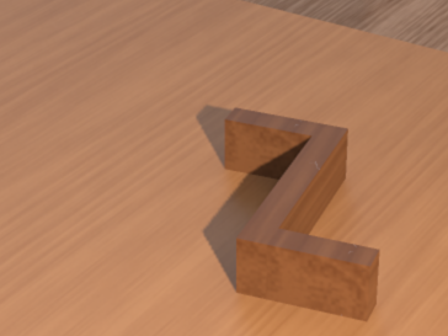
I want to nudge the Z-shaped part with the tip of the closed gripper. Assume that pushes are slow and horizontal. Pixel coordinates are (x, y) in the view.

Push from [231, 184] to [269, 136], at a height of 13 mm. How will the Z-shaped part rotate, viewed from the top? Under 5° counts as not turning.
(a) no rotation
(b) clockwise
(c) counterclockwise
b
